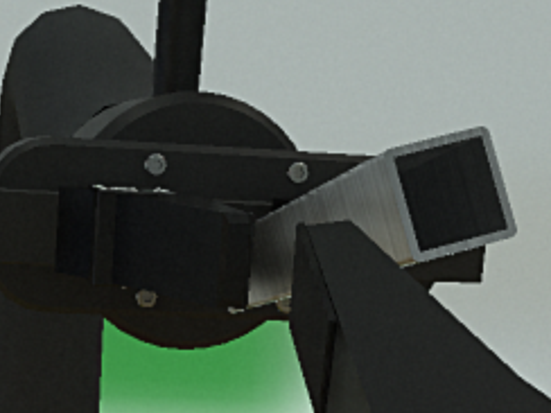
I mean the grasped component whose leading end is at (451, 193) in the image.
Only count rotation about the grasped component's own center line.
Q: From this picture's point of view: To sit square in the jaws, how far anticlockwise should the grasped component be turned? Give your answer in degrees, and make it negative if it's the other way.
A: -17
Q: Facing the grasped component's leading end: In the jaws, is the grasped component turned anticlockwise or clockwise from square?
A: Anticlockwise
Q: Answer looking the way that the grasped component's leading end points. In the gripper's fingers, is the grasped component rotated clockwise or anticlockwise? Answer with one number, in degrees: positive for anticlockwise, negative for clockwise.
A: -17
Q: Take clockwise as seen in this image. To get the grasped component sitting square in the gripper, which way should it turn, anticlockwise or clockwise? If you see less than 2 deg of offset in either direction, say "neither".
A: Clockwise
